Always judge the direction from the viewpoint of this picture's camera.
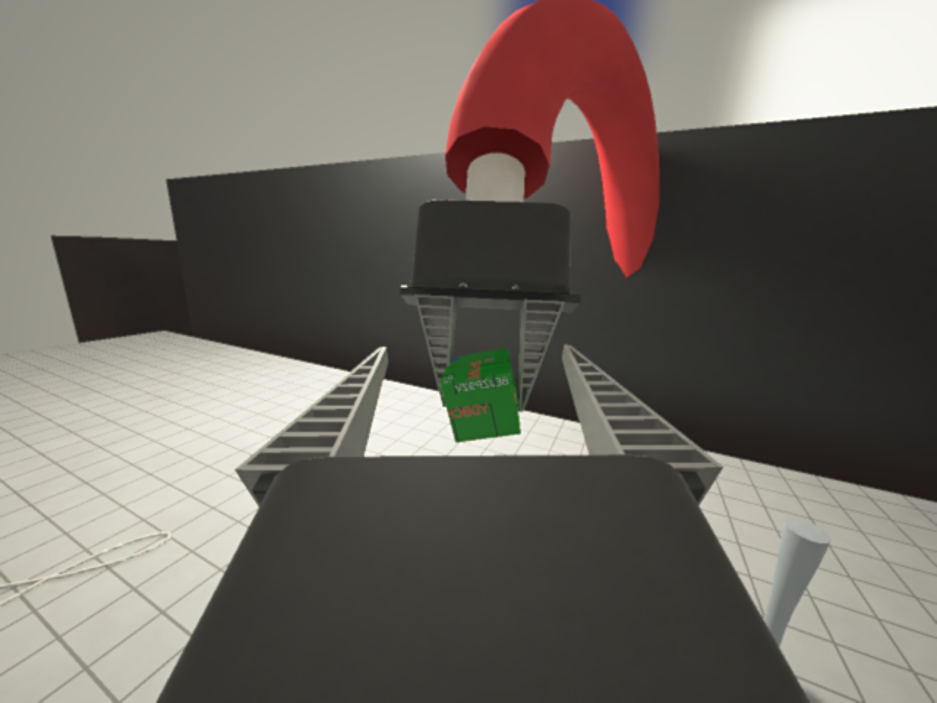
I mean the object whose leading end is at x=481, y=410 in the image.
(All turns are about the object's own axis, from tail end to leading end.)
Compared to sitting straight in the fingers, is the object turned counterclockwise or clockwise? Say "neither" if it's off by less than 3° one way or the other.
counterclockwise

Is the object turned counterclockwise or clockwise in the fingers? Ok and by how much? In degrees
14° counterclockwise

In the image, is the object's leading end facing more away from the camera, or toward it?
toward
